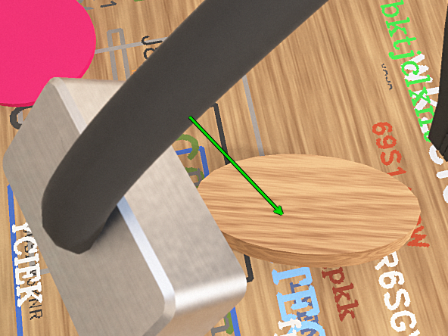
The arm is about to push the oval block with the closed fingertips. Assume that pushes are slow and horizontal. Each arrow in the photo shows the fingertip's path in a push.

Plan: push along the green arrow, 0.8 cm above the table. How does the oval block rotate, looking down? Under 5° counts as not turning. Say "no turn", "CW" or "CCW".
CCW
